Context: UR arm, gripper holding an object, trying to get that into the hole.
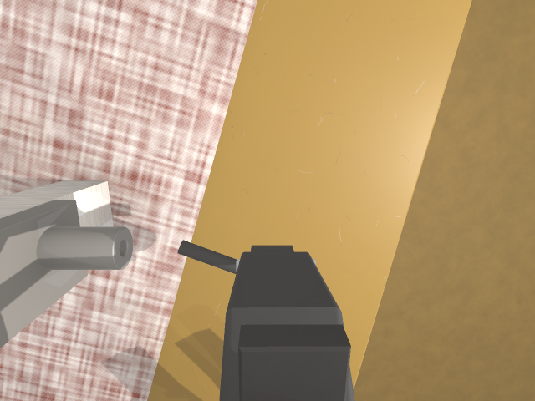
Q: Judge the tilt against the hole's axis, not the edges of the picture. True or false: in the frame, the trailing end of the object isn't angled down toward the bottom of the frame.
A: False
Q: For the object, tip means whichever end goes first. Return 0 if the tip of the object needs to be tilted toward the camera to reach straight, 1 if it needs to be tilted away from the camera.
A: 1
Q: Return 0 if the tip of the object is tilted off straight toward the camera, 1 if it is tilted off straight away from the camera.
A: 0
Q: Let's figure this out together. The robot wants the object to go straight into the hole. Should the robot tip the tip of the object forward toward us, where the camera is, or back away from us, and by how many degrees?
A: Back away from us, 9 degrees.
